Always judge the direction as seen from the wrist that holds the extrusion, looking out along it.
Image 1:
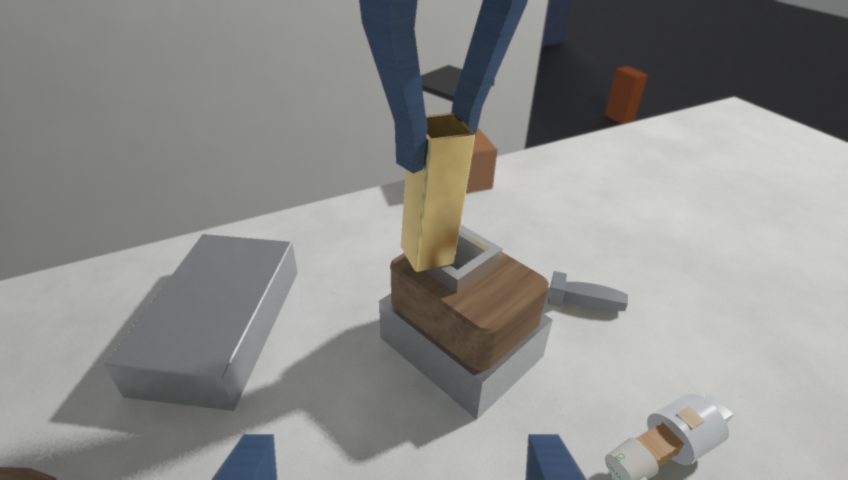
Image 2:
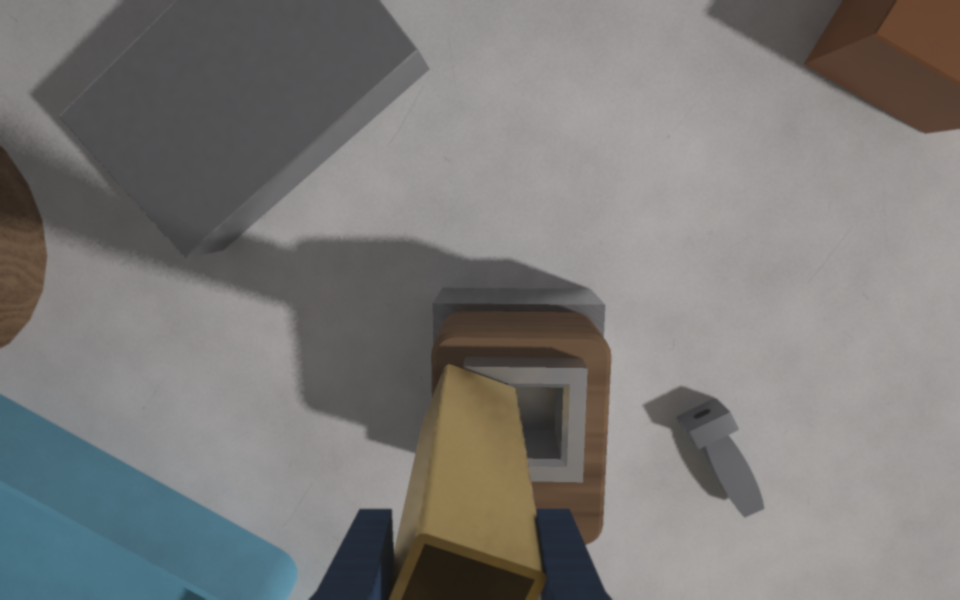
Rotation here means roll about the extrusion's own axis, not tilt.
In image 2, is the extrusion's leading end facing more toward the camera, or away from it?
Away
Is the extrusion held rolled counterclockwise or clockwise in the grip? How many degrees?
21° clockwise
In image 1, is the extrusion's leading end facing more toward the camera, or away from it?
Away
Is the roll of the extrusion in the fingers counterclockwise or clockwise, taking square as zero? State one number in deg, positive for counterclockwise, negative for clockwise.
-21
